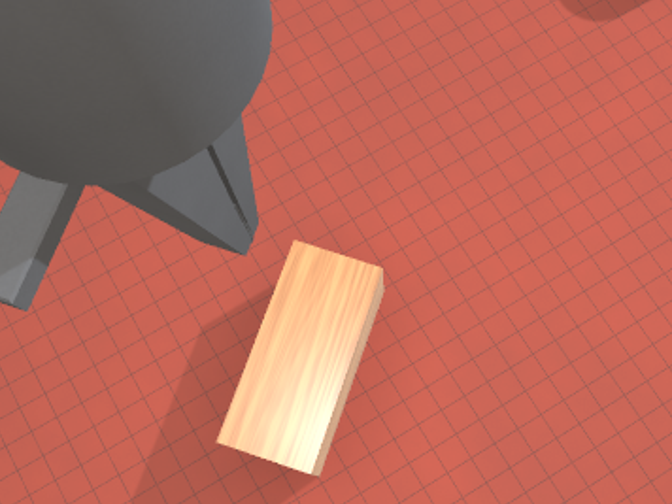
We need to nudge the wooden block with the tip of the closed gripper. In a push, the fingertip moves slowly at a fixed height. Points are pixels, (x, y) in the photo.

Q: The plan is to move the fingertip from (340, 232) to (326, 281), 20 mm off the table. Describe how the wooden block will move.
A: It slides along with almost no turn.
